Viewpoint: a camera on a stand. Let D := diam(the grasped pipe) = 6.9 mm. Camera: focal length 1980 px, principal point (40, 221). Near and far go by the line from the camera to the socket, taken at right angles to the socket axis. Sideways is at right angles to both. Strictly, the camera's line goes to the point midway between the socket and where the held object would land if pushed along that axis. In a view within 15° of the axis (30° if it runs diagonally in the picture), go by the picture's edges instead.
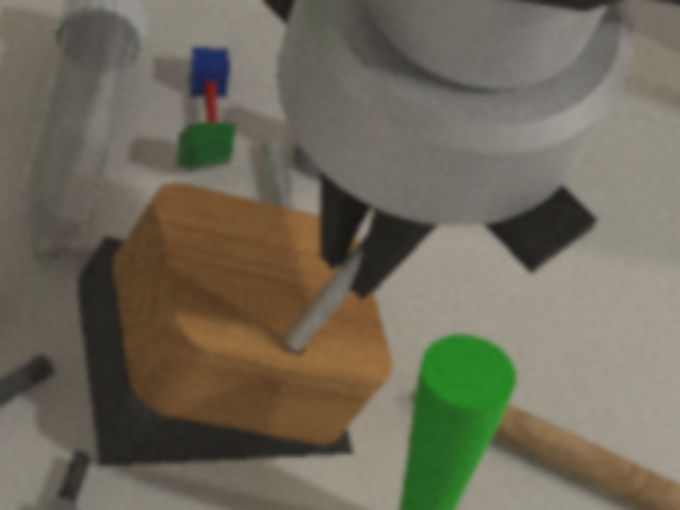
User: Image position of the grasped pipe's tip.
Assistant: (293, 341)
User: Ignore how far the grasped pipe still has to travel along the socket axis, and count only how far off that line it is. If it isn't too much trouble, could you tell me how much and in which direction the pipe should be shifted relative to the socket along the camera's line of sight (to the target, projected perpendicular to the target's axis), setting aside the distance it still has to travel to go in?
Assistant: 2 mm away from the camera
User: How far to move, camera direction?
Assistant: 2 mm away from the camera.
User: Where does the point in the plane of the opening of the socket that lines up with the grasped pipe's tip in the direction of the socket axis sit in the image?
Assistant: (288, 347)
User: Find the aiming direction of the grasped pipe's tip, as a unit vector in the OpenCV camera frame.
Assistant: [-0.42, 0.64, 0.64]
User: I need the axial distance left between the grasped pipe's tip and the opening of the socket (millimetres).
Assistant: 3
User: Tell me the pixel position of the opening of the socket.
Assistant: (294, 344)
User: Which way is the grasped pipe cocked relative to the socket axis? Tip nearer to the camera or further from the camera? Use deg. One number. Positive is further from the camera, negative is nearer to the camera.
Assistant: -2
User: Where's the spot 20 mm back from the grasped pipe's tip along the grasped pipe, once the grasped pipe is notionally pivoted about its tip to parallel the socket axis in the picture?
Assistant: (327, 297)
